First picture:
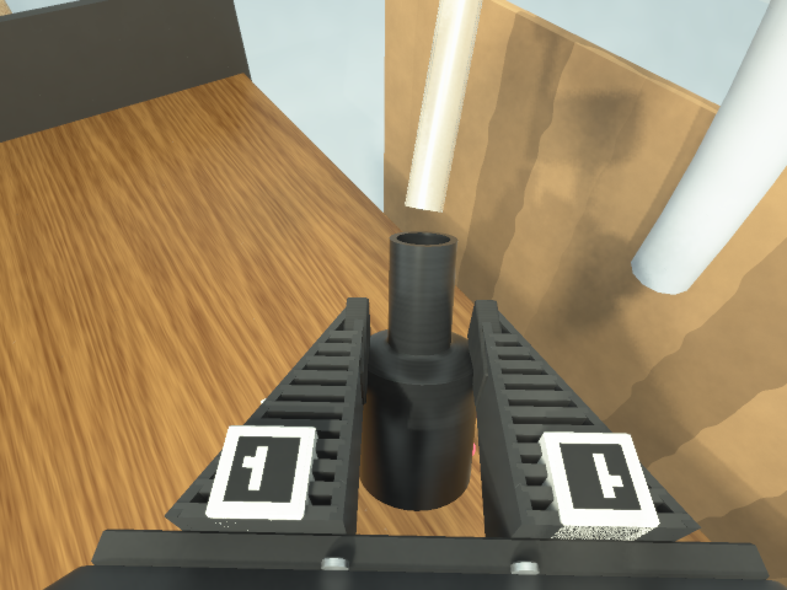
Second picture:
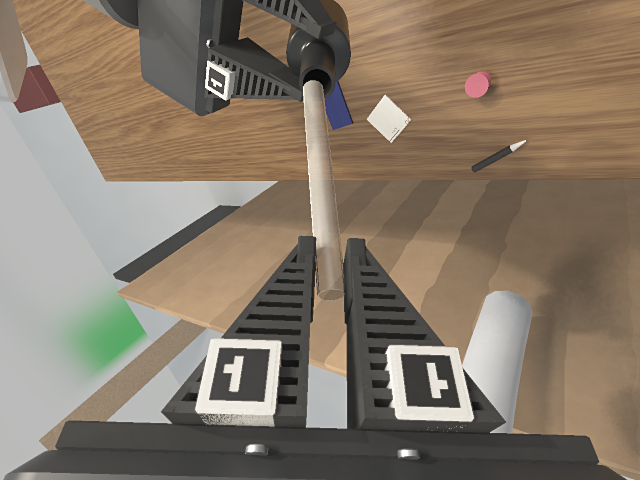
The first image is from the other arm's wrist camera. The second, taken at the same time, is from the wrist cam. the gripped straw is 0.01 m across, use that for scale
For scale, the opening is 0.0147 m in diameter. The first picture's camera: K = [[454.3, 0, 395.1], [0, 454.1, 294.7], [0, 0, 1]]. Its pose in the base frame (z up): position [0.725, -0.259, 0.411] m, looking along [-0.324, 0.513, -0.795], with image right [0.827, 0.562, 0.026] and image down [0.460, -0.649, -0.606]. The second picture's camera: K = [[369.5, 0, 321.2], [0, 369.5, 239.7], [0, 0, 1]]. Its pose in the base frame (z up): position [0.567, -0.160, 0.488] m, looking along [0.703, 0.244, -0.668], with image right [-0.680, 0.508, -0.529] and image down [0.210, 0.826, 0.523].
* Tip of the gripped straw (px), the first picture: [423, 209]
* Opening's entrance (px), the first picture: [423, 238]
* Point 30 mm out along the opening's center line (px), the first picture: [428, 120]
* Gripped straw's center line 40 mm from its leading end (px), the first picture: [453, 44]
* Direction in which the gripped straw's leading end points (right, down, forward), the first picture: [-0.17, 0.96, 0.21]
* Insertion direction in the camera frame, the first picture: [-0.02, 0.94, 0.34]
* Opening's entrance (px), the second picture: [317, 83]
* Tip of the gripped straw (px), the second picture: [313, 89]
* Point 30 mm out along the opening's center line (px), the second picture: [315, 114]
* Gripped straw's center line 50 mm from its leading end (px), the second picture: [319, 165]
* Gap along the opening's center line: 8.3 mm
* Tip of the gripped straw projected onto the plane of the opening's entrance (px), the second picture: [313, 81]
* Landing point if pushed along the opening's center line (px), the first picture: [422, 240]
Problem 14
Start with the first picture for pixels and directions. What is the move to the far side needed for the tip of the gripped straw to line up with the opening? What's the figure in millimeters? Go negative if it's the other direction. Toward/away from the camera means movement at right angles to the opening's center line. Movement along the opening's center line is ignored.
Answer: 2.1
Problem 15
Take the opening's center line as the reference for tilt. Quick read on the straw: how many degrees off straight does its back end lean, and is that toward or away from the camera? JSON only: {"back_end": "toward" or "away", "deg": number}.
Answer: {"back_end": "away", "deg": 8.3}
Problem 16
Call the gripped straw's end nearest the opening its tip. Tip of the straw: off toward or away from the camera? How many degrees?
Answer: Toward, 8.3°
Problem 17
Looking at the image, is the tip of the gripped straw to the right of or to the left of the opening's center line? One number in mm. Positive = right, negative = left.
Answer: -0.3
